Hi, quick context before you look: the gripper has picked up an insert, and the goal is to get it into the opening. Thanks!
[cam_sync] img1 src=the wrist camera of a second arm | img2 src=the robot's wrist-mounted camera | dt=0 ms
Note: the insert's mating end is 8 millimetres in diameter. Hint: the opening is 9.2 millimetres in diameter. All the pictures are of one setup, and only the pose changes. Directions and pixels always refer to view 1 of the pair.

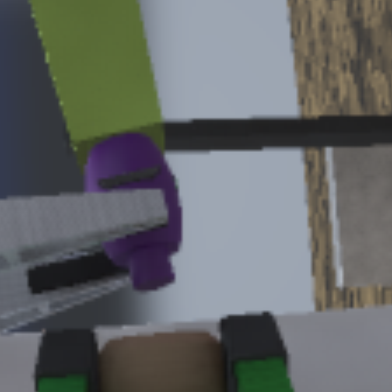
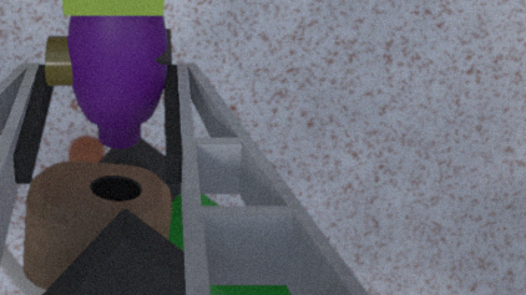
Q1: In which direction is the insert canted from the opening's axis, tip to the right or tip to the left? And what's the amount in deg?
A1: Right, 9°

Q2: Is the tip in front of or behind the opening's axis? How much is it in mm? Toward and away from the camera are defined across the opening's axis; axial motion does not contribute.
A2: 0 mm

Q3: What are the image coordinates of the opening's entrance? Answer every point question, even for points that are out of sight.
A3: (156, 338)

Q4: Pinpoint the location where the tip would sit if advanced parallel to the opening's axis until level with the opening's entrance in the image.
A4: (159, 338)

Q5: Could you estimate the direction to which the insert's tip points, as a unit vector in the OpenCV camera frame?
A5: [0.22, 0.89, -0.40]

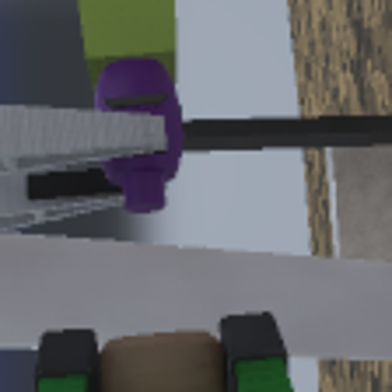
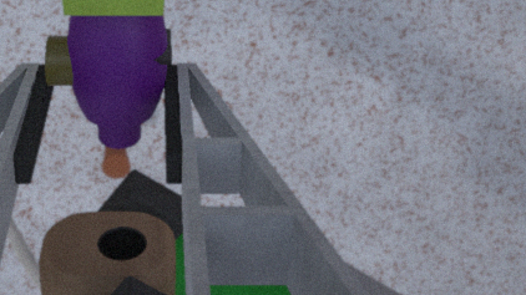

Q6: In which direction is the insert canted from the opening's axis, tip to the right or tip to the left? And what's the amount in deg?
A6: 0°

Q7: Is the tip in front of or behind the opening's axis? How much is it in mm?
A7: 0 mm

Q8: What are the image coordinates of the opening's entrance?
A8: (156, 338)

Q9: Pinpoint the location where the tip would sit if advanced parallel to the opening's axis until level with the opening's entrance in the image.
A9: (156, 338)

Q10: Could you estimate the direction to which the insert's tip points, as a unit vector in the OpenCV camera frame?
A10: [0.07, 0.95, -0.31]

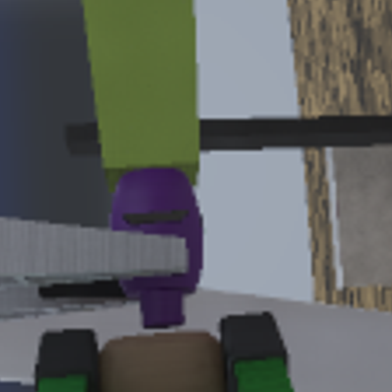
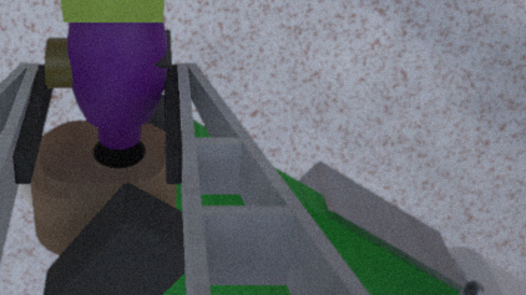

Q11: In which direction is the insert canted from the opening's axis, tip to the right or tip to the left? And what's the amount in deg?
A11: Left, 1°

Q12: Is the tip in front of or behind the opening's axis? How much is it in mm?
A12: 0 mm

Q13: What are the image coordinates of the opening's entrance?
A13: (156, 338)

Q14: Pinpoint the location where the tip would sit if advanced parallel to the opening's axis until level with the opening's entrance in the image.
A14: (164, 338)

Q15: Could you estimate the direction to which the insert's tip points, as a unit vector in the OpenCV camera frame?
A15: [0.06, 0.95, -0.32]

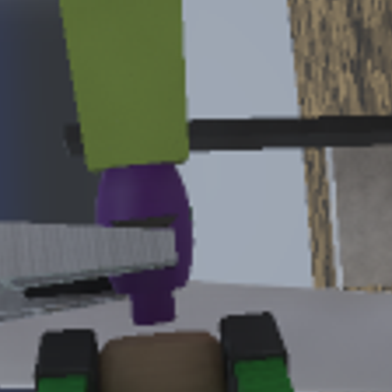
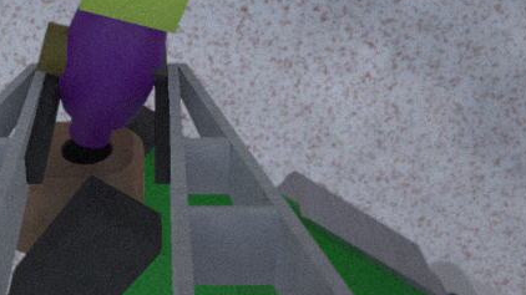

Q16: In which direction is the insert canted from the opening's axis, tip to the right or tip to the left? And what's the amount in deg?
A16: Right, 1°

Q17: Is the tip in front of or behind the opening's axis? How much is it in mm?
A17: In front, 1 mm

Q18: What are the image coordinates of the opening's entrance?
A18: (156, 338)

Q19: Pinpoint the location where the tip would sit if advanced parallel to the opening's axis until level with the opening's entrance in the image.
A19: (155, 338)

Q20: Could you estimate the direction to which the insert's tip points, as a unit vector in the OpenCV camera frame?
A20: [0.10, 0.99, -0.04]

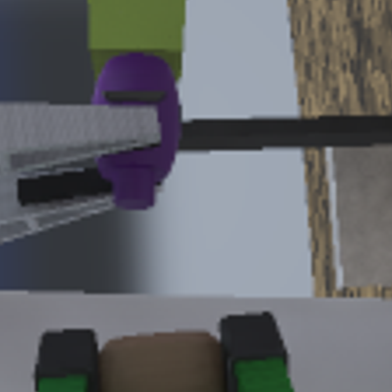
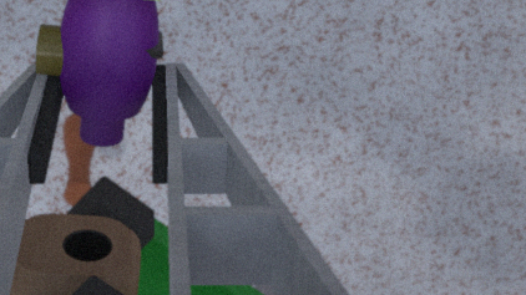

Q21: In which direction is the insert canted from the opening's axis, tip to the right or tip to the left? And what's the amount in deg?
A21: Left, 6°

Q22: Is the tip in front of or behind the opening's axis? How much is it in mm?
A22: In front, 1 mm

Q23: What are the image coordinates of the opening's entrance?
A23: (156, 338)

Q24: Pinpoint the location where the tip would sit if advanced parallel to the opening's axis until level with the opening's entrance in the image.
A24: (145, 339)

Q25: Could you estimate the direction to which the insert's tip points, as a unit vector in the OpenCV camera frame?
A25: [-0.03, 0.95, -0.30]
